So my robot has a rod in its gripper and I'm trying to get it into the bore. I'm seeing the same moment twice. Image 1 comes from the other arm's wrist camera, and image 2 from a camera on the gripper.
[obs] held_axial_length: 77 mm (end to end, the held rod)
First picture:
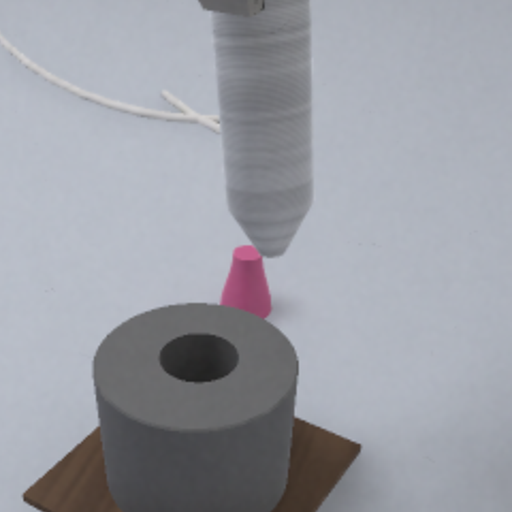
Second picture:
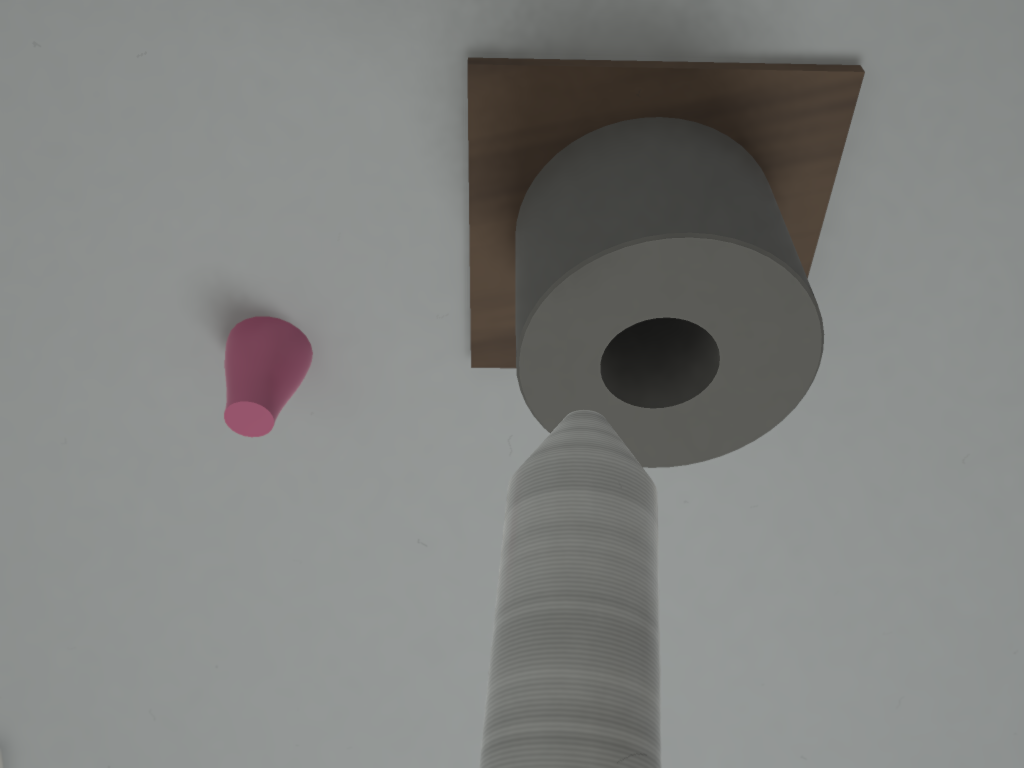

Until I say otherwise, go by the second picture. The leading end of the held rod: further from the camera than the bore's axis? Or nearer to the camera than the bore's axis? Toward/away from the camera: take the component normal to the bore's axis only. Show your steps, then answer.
The second picture: leading end at x=585, y=422, bore at x=659, y=364
The first picture: leading end at x=272, y=252, bore at x=199, y=357
Let g be the gap along the axis, d the offset away from the second picture's camera, and s the offset to the right in the second picture
s ≈ -12.9 mm
In the second picture it looks 6.4 mm out along the axis: 0.66 g + 0.75 d + 0.04 s = 6.4
In the first picture it looks 18.2 mm across the axis (right is positive): -0.92 d - 0.39 s = 18.2
Solving: g = 26.7 mm, d = -14.3 mm
Answer: nearer
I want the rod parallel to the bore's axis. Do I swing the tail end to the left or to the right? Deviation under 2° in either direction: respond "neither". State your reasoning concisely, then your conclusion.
Leading end at x=585, y=422
30 mm back along its center line: x=576, y=613
If it were straight, that would be at x=599, y=593
The difference has a component of 27.1 px to the left
At about 8.05 px/mm, that's 27.1 / 8.05 = 3.4 mm
Its tail end leans asin(3.4 / 30) = 7° that way, so its leading end points to the right
Answer: right
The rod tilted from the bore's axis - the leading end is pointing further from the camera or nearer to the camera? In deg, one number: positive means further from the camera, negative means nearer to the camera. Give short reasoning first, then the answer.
Leading end at x=585, y=422
30 mm back along its center line: x=576, y=613
If it were straight, that would be at x=599, y=593
The difference has a component of 21.3 px further from the camera
At about 4.81 px/mm, that's 21.3 / 4.81 = 4.4 mm
Its tail end leans asin(4.4 / 30) = 8° that way, so its leading end points nearer to the camera
Answer: -8
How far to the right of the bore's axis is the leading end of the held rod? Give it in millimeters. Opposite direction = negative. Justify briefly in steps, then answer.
Leading end at x=585, y=422, bore at x=659, y=364
Gap along the axis ≈ 26.8 mm
Pushed straight in, it lands at x=575, y=311
Its miss has a component of 75.9 px to the left
Scale that way ≈ 5.87 px/mm
Offset = 75.9 / 5.87 = 12.9 mm
Answer: -12.9
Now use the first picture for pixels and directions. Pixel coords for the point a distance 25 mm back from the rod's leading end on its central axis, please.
x=267, y=146
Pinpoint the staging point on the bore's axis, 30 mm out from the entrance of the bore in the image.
x=197, y=255
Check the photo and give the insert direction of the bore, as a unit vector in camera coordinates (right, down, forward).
[0.00, 0.71, 0.70]
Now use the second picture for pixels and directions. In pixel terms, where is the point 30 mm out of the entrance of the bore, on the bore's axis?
x=683, y=493
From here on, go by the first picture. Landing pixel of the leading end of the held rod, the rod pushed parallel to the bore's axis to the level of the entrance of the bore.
x=266, y=341
